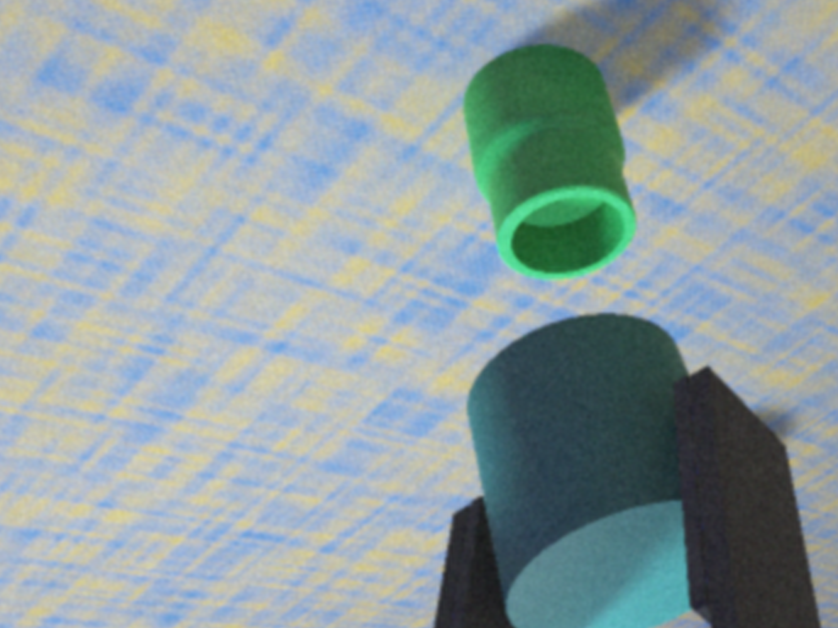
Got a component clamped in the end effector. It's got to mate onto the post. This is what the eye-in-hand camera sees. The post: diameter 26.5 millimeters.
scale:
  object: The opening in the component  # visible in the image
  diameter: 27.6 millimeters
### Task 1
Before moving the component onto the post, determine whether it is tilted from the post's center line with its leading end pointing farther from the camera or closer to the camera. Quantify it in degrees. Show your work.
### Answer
If it were straight, the component would be seen about 59° from end-on
It's seen about 54° from end-on
Its rear end leans 59 - 54 = 5° closer to the camera, so its leading end points farther from the camera
Answer: 5° farther
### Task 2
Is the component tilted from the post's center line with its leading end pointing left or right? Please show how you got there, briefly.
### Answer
Leading end at [575, 387]
20 mm back along its center line: [612, 508]
If it were straight, that would be at [604, 516]
The difference has a component of 9.9 px right
At about 7.64 px/mm, that's 9.9 / 7.64 = 1.3 mm
Its rear end leans asin(1.3 / 20) = 4° that way, so its leading end points left
Answer: left
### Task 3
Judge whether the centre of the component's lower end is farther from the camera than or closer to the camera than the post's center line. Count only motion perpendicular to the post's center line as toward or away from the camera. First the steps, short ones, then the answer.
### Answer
Leading end at [575, 387], post at [568, 236]
Gap along the axis ≈ 42.6 mm
Pushed straight on, it lands at [529, 176]
Its miss has a component of 67.3 px closer to the camera
Scale that way ≈ 3.64 px/mm
Offset = 67.3 / 3.64 = 18.5 mm
Answer: closer
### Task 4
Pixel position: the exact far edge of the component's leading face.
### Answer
[591, 446]
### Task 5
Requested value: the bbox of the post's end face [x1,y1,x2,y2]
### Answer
[501, 189, 634, 279]
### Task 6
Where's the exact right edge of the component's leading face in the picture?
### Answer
[679, 355]
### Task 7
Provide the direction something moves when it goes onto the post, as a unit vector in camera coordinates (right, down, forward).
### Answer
[-0.22, -0.70, 0.68]
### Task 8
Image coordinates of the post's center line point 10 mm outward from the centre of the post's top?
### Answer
[578, 278]
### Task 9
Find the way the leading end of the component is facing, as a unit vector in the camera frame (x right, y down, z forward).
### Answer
[-0.27, -0.63, 0.73]
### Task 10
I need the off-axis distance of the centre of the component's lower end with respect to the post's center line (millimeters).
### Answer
19.0
